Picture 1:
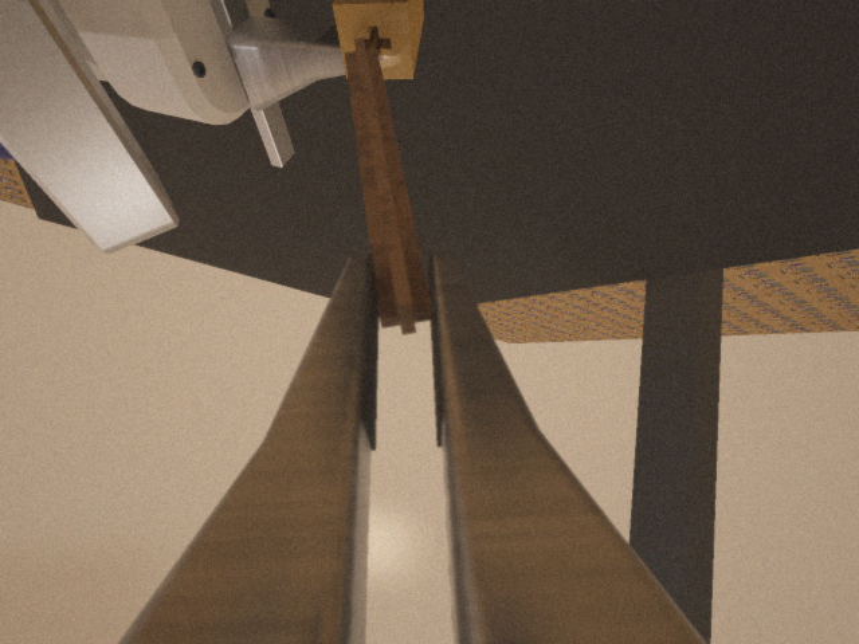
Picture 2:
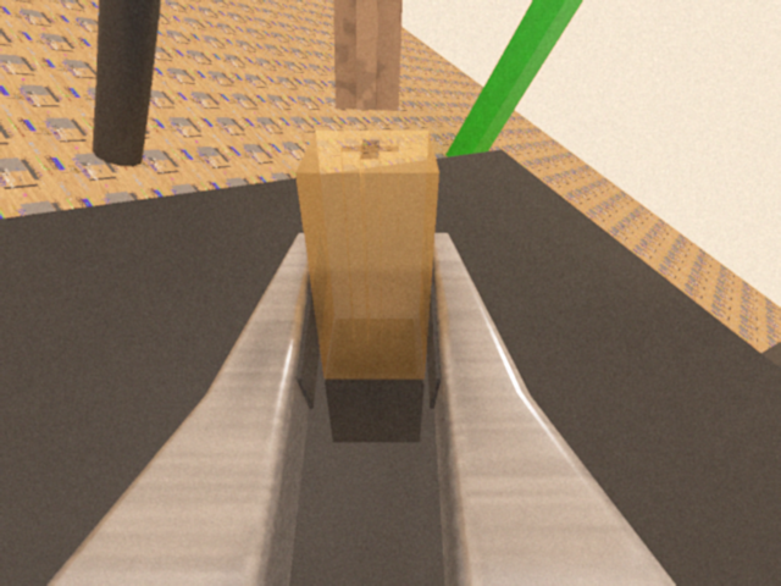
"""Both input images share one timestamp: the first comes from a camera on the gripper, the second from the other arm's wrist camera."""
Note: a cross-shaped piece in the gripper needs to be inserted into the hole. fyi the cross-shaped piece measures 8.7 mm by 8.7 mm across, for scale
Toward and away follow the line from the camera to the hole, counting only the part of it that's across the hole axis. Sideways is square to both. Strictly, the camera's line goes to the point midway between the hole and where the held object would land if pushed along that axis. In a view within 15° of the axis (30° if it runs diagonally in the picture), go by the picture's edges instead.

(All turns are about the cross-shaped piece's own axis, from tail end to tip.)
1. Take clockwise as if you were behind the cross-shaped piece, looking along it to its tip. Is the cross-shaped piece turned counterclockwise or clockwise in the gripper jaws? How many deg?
counterclockwise, 2°

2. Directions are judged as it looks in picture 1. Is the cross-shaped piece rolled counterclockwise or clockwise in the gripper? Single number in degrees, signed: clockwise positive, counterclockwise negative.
-2
